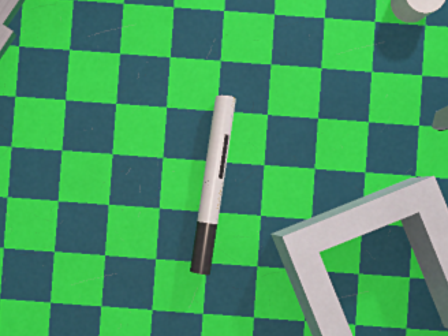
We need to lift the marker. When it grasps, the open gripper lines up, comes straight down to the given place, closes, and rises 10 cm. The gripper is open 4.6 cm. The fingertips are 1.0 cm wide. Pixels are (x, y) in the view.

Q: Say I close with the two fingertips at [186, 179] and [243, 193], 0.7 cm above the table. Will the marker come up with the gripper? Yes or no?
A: Yes
